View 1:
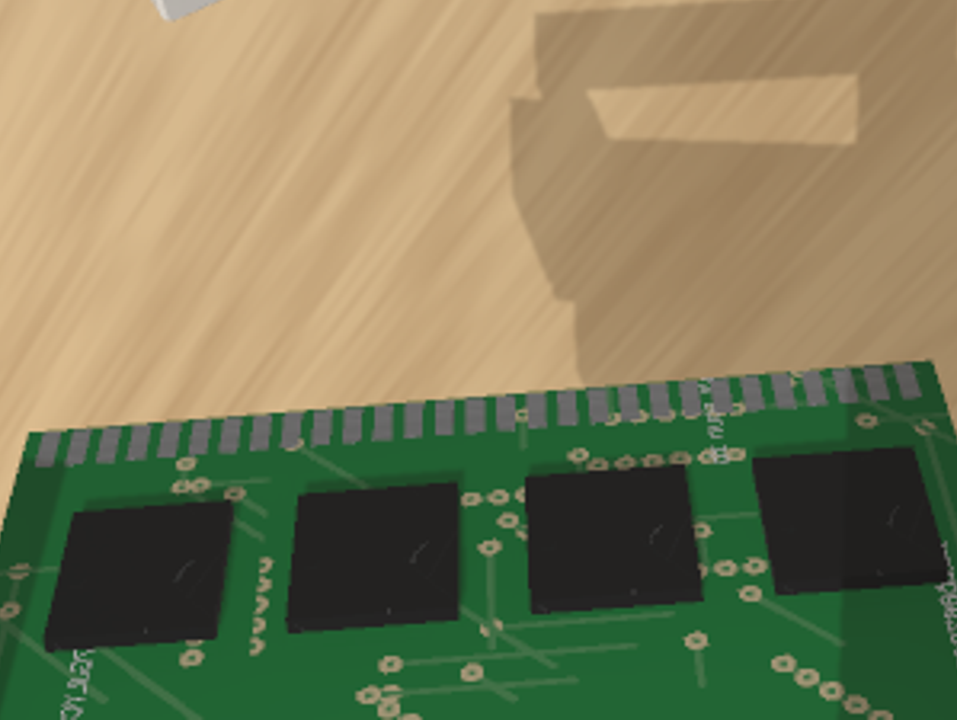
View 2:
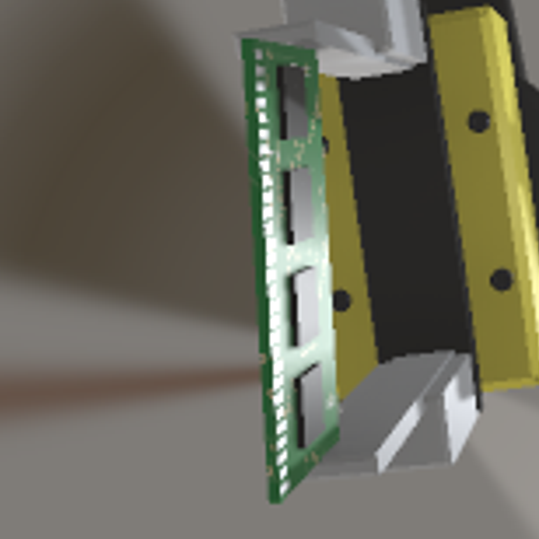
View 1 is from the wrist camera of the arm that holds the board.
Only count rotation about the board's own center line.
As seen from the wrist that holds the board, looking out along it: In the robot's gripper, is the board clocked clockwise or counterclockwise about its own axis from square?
Counterclockwise

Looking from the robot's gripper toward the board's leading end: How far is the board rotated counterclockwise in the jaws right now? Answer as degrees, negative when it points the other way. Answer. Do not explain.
5
